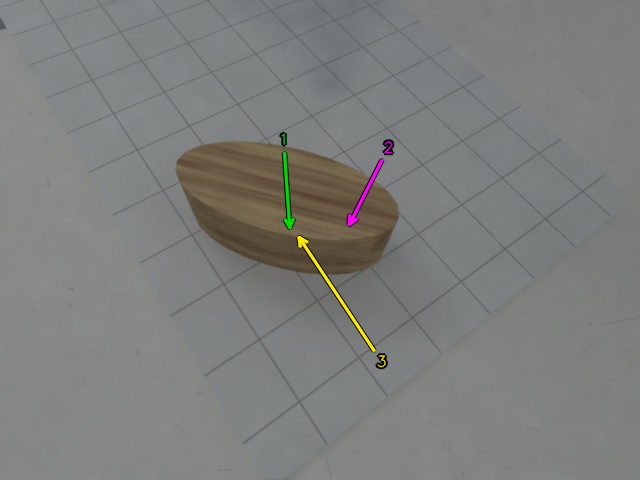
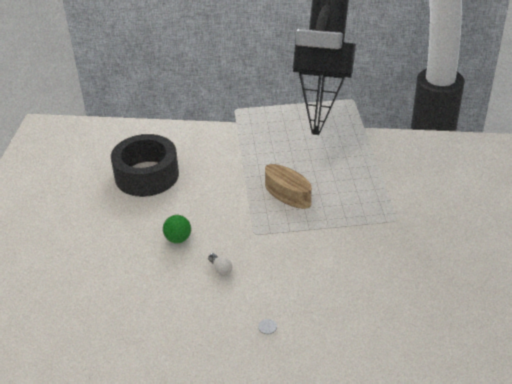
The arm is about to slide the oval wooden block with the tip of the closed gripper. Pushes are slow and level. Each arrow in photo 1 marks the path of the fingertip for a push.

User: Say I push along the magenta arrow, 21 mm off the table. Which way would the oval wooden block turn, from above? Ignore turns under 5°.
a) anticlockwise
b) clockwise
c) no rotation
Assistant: b

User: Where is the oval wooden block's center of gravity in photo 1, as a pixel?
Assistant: (286, 210)
